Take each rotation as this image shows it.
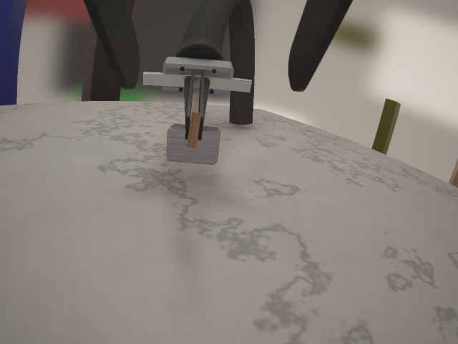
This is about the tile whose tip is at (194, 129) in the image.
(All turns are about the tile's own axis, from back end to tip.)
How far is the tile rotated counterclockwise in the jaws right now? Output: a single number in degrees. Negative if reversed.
-5
